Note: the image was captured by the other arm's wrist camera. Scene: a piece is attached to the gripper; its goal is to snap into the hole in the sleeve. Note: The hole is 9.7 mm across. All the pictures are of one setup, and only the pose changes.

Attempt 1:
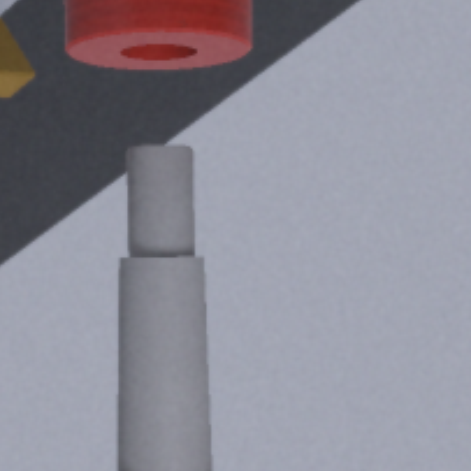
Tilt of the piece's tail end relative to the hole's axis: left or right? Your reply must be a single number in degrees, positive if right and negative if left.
0
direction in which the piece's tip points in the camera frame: [-0.01, -1.00, -0.10]

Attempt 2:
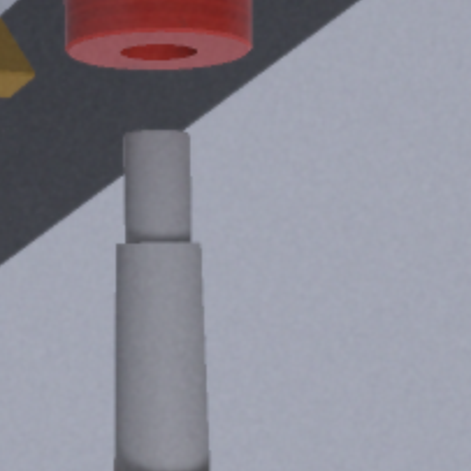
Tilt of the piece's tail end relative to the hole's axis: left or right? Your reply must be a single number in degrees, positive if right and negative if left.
0
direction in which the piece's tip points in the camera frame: [-0.02, -1.00, -0.10]

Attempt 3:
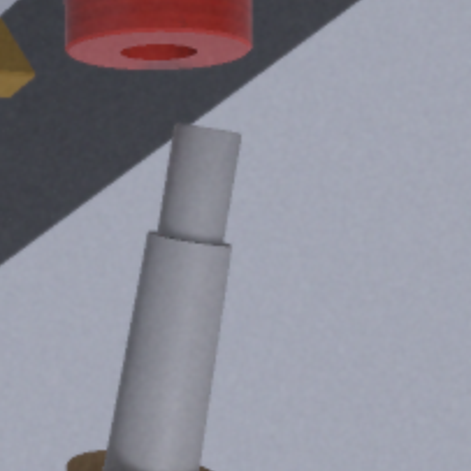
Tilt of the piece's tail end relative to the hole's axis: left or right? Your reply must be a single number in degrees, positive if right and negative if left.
-10
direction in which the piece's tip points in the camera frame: [0.16, -0.97, -0.20]
